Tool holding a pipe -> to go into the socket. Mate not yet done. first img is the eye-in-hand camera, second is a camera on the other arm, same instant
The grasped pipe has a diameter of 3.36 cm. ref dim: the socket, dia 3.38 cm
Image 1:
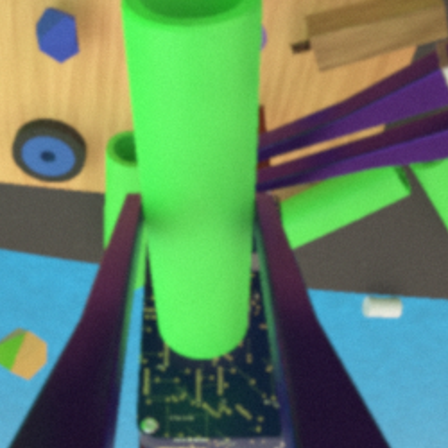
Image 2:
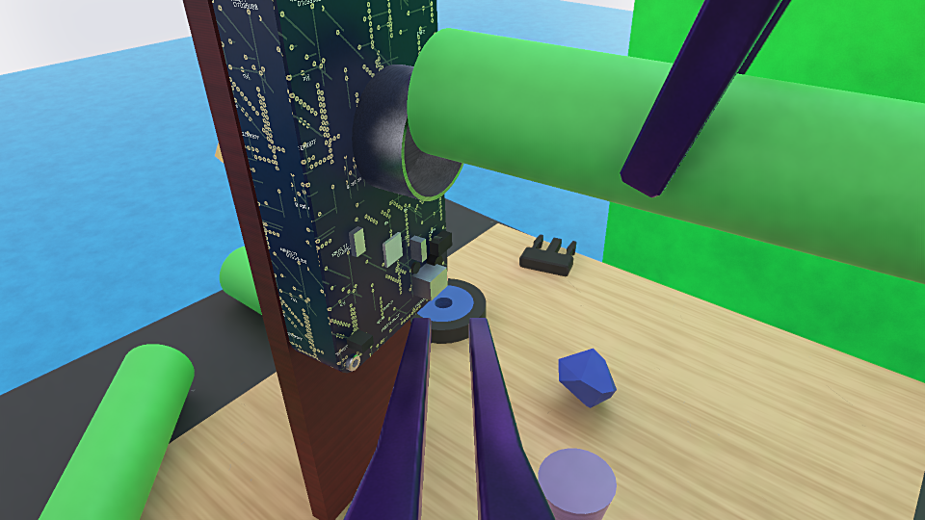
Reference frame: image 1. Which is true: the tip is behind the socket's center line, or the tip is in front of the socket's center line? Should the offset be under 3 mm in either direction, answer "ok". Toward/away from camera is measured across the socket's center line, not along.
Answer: in front
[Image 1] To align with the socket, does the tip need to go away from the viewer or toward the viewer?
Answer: away
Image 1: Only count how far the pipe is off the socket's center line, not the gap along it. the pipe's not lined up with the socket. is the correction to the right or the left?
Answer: to the right
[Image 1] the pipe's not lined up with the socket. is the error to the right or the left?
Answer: to the left
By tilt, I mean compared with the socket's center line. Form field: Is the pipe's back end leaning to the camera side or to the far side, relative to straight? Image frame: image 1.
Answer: The back end leans 2° to the far side.
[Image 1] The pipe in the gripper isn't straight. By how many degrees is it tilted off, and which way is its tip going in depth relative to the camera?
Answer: 2°, tip toward the camera
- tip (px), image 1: [203, 320]
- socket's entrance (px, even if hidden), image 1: [205, 294]
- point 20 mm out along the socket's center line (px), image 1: [205, 264]
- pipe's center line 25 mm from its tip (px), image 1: [201, 282]
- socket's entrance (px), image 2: [439, 138]
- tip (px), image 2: [442, 93]
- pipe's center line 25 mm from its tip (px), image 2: [525, 110]
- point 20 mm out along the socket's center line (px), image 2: [501, 152]
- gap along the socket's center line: 1 mm
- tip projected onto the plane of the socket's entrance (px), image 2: [440, 92]
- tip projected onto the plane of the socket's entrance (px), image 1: [203, 321]
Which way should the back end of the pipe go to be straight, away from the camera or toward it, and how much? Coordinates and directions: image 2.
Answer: Toward the camera, 2 degrees.
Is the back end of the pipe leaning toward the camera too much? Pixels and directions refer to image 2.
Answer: No
